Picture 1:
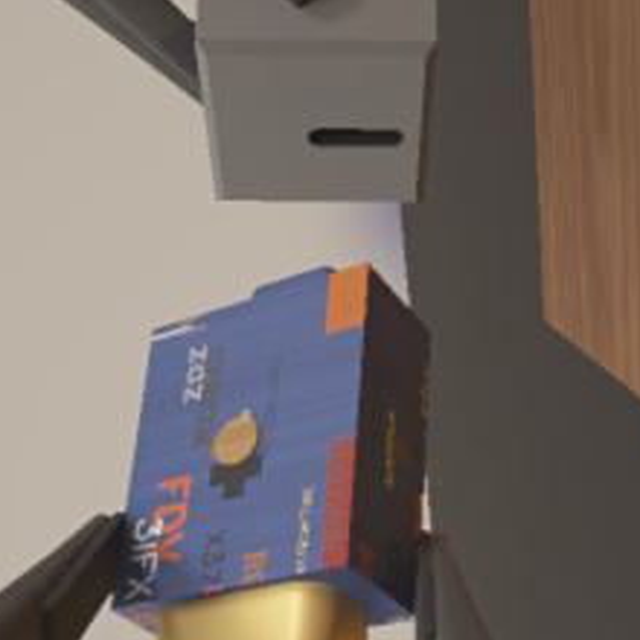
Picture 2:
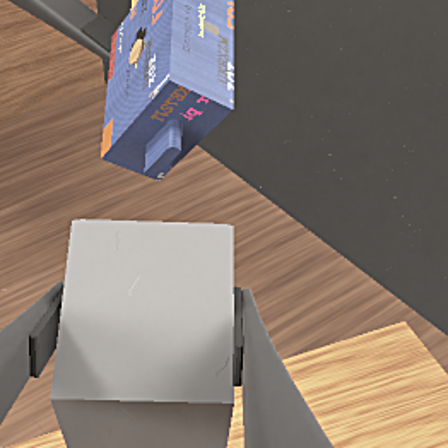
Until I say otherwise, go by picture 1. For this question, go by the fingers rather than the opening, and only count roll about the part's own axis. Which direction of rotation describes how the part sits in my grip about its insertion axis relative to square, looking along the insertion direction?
Counterclockwise
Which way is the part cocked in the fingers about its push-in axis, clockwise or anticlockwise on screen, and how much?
anticlockwise, 31°
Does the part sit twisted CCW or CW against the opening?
It sits twisted 31° CCW.
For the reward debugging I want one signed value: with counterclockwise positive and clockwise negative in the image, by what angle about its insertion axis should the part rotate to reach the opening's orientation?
-31°
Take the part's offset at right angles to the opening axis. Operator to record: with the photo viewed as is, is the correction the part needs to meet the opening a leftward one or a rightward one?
Rightward
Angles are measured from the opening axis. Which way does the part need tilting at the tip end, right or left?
Left
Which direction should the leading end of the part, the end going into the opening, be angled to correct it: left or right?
left
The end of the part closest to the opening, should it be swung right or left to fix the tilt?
It should be swung left.
